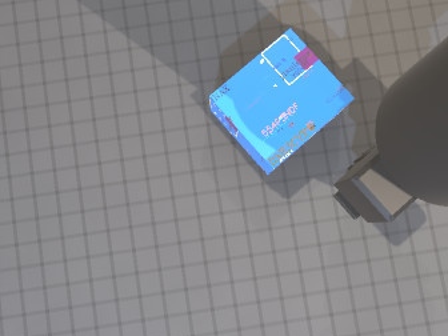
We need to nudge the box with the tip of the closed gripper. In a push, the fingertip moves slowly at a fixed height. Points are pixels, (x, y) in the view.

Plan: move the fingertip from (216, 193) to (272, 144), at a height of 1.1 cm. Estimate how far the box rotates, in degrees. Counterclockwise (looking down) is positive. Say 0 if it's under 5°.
17
